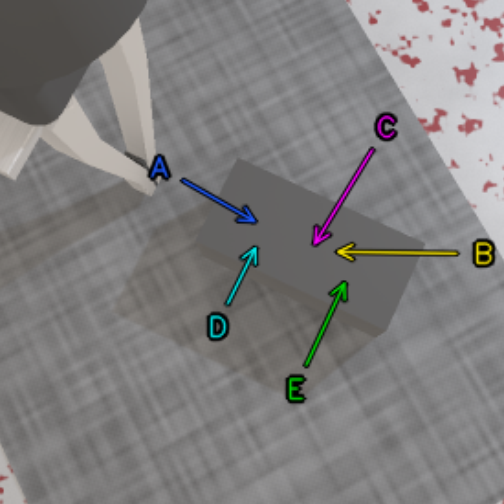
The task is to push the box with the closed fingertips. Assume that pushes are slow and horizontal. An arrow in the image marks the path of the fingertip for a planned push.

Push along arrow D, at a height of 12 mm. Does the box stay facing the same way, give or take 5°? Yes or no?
No

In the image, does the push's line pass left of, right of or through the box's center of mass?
Left of it

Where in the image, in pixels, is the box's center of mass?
[308, 250]

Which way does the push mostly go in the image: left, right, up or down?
up

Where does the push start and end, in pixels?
From [227, 303] to [255, 248]
